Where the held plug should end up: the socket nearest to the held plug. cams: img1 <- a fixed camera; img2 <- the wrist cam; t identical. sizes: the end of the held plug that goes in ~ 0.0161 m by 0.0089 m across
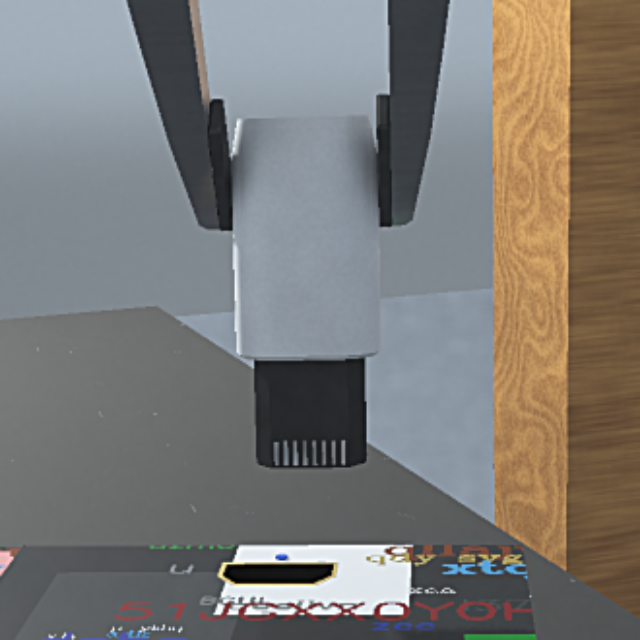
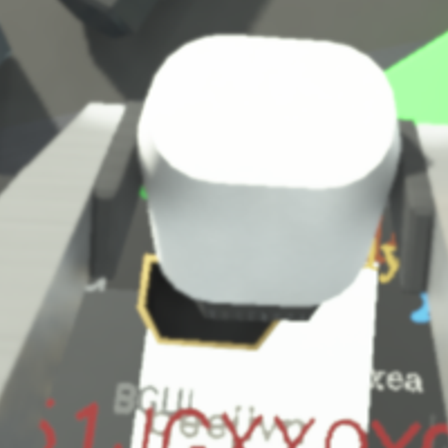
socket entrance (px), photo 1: (277, 574)
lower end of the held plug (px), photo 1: (311, 462)
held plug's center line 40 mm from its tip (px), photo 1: (305, 187)
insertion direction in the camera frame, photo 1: [0.03, 0.97, 0.24]
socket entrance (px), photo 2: (212, 303)
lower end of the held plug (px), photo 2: (260, 280)
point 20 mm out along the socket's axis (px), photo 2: (208, 273)
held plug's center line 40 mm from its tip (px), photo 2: (269, 154)
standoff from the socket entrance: 17.1 mm
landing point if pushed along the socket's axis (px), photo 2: (258, 305)
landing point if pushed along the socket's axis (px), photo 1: (315, 573)

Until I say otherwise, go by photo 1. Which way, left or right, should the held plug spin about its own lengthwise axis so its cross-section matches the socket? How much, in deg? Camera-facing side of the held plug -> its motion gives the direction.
left, 2°

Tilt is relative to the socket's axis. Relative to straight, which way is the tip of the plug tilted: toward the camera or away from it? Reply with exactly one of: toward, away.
toward

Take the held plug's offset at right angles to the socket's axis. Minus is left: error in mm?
5.6 mm

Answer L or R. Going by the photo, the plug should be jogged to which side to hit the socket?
L

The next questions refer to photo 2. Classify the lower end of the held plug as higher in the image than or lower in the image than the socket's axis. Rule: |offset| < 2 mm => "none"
none
